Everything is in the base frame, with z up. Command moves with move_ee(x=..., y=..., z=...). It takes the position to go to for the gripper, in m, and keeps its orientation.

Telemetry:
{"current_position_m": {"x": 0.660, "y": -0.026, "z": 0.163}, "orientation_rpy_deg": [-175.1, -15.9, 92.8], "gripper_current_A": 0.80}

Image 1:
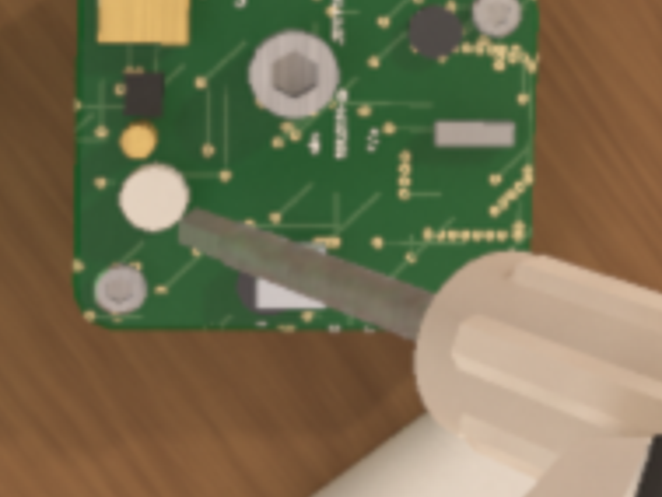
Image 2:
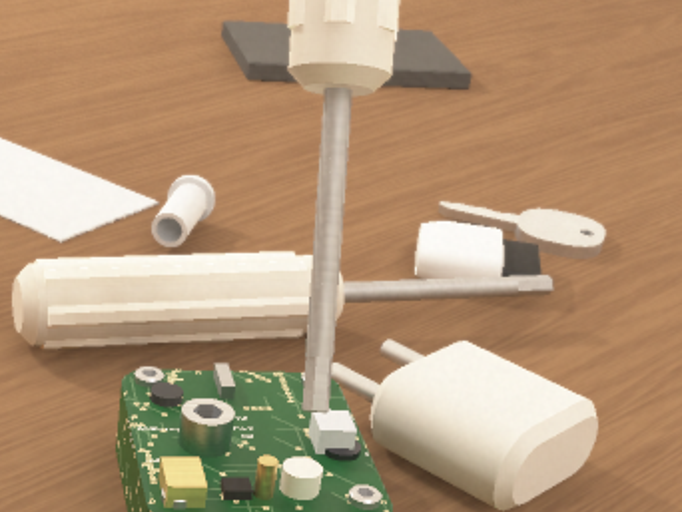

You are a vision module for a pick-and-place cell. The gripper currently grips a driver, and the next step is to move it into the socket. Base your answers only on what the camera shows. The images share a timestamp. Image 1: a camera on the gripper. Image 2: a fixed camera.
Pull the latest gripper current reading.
0.80 A
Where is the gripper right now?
{"x": 0.660, "y": -0.026, "z": 0.163}
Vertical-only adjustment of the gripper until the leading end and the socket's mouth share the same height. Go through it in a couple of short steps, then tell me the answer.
Now at {"x": 0.660, "y": -0.026, "z": 0.163}
Move by {"x": 0.000, "y": 0.000, "z": -0.006}
x: 0.660 + 0.000 = 0.660
y: -0.026 + 0.000 = -0.026
z: 0.163 - 0.006 = 0.157
Answer: move_ee(x=0.660, y=-0.026, z=0.157)
